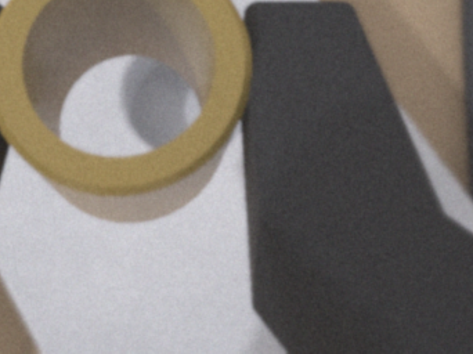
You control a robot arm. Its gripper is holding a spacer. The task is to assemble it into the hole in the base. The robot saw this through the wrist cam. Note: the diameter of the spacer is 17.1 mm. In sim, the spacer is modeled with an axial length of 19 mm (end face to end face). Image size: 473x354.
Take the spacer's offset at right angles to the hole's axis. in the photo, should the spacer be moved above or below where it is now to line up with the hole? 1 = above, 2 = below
1

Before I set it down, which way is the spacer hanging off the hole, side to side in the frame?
Left

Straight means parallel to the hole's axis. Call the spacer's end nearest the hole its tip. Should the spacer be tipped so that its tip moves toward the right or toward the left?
Its tip should move toward the right.

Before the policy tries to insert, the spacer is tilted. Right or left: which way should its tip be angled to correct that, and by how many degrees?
Right, 2 degrees

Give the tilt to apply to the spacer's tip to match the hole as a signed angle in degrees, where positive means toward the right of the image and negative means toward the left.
+2°
